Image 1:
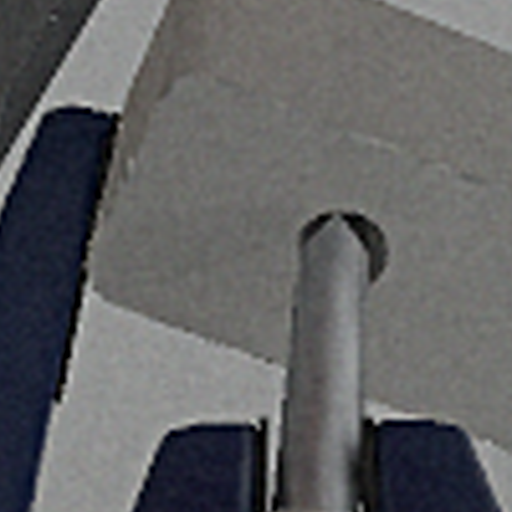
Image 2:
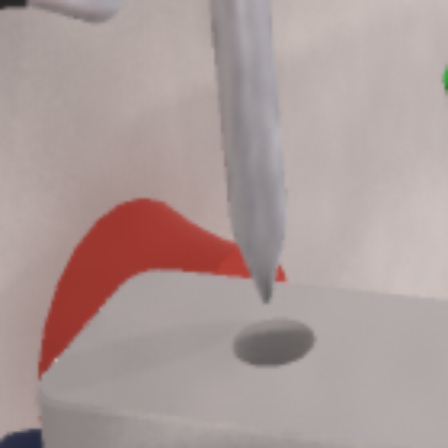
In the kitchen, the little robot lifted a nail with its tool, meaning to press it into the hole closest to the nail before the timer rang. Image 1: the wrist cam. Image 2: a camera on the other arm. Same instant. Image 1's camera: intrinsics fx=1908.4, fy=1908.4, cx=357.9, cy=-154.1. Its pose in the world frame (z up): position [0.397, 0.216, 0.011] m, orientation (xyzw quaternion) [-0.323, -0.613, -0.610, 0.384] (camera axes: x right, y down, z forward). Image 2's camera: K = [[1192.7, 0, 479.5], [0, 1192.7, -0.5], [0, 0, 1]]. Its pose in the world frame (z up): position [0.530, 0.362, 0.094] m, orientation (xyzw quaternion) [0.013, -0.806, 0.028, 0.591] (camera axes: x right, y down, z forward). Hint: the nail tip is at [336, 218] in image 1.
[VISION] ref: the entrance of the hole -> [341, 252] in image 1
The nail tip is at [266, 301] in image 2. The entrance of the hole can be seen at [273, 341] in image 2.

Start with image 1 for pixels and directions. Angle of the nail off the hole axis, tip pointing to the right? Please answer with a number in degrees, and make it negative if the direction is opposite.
1
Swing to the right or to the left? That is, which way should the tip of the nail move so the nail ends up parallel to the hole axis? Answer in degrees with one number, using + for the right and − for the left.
-1
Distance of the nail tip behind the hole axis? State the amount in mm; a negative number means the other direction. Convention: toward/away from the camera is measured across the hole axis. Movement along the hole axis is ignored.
-4.7
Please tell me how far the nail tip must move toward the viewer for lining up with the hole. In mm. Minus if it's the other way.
-4.7
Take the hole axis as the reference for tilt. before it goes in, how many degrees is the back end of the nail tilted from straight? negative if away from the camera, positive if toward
+5°
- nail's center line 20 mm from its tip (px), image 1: [329, 328]
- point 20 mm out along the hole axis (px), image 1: [340, 383]
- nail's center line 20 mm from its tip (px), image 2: [250, 124]
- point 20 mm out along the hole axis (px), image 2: [263, 167]
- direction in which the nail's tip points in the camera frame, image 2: [0.04, 0.97, 0.24]
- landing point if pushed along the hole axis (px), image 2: [267, 317]
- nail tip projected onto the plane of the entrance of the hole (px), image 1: [337, 206]
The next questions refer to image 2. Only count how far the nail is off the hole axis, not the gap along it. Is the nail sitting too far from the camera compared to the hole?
Yes
